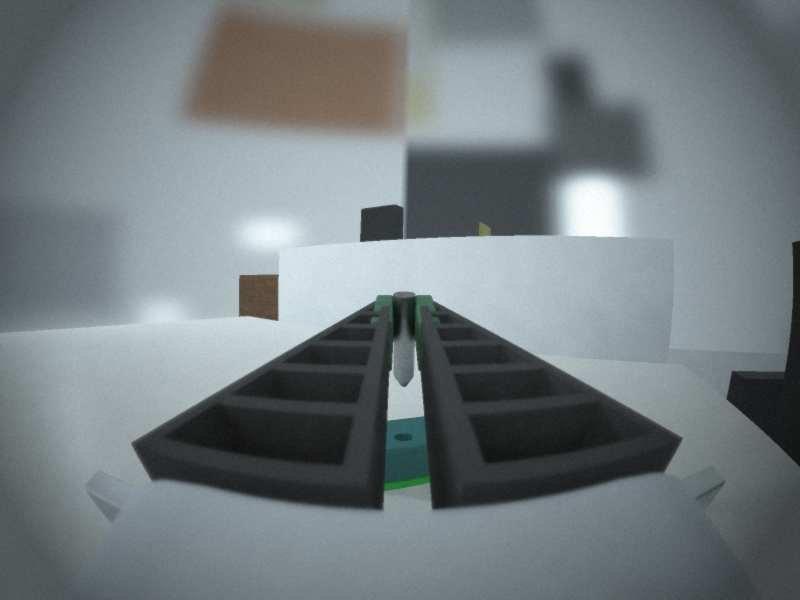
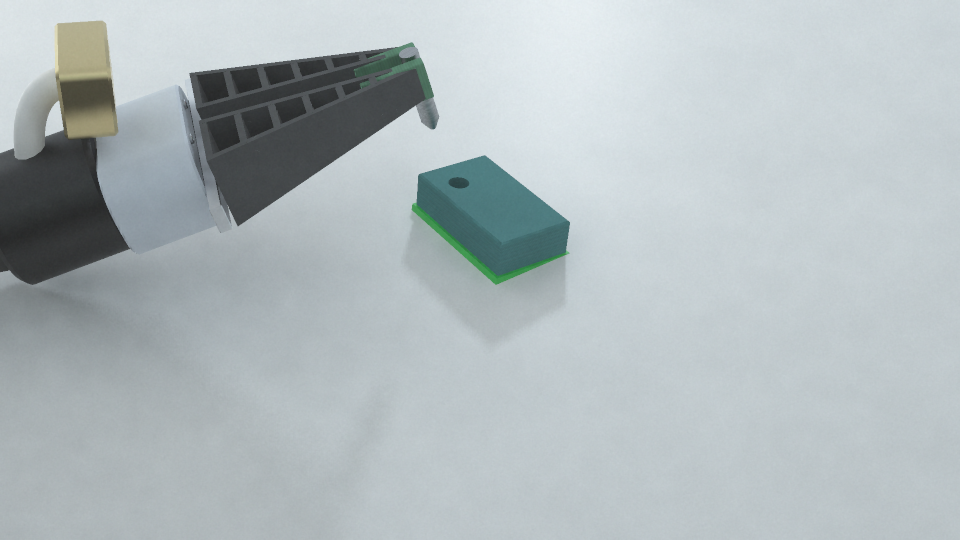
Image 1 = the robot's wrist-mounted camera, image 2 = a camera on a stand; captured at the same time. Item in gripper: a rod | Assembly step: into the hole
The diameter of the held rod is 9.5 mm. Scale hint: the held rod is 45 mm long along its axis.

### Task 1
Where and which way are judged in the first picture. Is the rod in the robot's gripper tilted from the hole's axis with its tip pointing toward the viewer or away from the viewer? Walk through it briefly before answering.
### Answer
If it were straight, the rod would be seen about 76° from end-on
It's seen about 57° from end-on
Its back end leans 76 - 57 = 19° toward the viewer, so its tip points away from the viewer
Final answer: away

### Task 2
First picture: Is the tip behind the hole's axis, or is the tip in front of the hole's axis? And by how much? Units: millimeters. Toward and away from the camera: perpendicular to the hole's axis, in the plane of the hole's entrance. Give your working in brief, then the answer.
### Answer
The first picture: tip at [403, 385], hole at [403, 437]
The second picture: tip at [433, 127], hole at [458, 182]
Let g be the gap along the axis, d the offset away from the first picture's camera, and s the offset to the right in the first picture
s ≈ -0.1 mm
In the first picture it looks 24.7 mm out along the axis: 0.92 g + 0.39 d = 24.7
In the second picture it looks -15.2 mm across the axis (right is positive): 0.96 d + 0.29 s = -15.2
Solving: g = 33.5 mm, d = -15.8 mm
Final answer: in front, 15.8 mm
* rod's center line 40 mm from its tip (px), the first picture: [404, 305]
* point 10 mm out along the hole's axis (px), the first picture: [403, 420]
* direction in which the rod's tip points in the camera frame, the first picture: [0.00, 0.95, 0.30]
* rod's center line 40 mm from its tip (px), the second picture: [411, 60]
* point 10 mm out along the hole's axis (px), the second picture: [460, 166]
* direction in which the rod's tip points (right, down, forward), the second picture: [0.24, 0.74, 0.63]
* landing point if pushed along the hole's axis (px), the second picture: [429, 184]
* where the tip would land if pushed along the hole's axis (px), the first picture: [403, 449]
